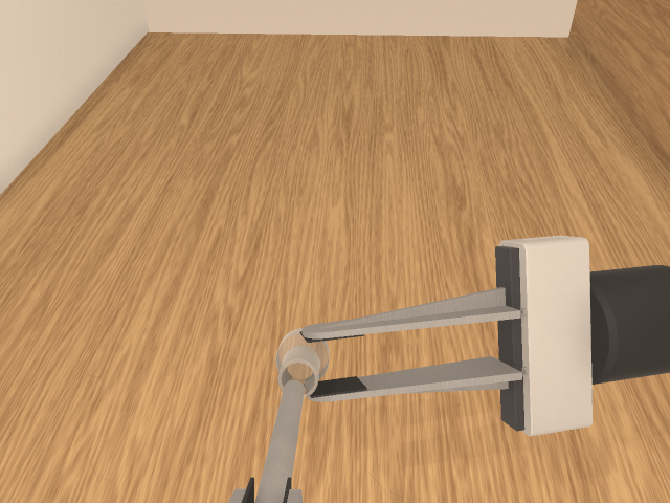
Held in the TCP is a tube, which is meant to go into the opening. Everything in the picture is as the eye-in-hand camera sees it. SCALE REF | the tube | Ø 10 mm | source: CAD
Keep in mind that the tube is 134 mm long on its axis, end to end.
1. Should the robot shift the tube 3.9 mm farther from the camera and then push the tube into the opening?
No. That move goes the wrong way. Swing the tube's back end 3° closer to the camera, pivoting on its leading end. Move the tube 3.9 mm closer to the camera. Then push it straight in.

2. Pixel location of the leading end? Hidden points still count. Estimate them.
(293, 390)

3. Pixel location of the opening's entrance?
(298, 379)

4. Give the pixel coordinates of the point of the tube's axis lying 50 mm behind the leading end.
(285, 433)

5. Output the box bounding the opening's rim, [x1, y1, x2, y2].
[281, 362, 314, 395]

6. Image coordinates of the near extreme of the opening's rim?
(301, 363)

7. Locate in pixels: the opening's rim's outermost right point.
(314, 383)

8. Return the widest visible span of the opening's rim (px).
34 px

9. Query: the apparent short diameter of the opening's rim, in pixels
33 px

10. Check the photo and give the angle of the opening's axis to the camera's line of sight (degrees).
16°

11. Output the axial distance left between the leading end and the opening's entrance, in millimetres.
5.8 mm

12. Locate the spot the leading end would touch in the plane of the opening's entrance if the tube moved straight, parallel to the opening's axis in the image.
(294, 386)

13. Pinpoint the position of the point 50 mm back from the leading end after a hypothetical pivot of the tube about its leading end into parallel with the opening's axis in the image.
(285, 427)
